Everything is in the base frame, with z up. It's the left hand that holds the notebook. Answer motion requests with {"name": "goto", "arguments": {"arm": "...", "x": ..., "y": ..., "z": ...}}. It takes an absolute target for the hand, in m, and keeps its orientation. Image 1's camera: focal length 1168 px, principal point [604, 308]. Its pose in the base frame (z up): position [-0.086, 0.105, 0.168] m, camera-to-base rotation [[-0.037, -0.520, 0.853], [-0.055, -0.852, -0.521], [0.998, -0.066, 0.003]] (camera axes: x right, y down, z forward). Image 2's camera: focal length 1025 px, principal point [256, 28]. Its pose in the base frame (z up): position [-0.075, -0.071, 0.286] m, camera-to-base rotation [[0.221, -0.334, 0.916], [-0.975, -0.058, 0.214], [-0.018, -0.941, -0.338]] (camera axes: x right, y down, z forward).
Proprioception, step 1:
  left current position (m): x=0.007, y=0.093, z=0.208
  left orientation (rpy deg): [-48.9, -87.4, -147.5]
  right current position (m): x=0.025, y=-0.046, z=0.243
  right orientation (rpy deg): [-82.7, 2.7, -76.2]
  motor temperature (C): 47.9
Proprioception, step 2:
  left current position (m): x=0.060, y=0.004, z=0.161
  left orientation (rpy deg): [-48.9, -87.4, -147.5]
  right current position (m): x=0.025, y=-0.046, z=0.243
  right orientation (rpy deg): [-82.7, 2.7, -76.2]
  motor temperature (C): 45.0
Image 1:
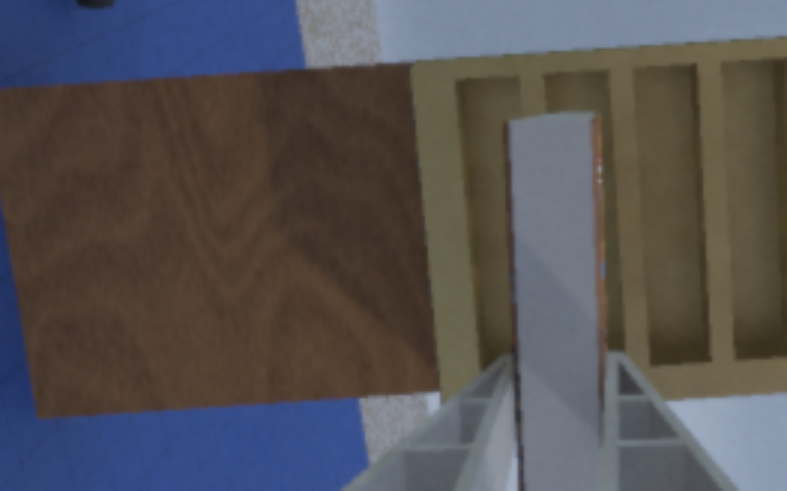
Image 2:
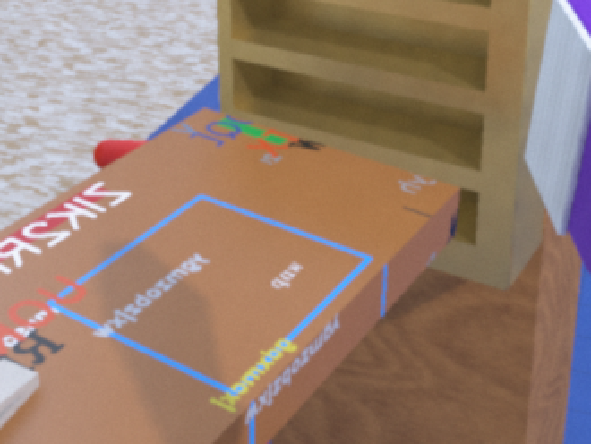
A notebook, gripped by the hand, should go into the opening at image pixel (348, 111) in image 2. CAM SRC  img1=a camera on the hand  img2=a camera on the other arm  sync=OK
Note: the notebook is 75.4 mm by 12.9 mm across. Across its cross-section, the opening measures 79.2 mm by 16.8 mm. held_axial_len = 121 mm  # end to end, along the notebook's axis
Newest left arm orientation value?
[-48.9, -87.4, -147.5]
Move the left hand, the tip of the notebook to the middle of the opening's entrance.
{"name": "goto", "arguments": {"arm": "left", "x": 0.089, "y": 0.002, "z": 0.164}}
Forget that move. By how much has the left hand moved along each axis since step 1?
x=0.053, y=-0.089, z=-0.047
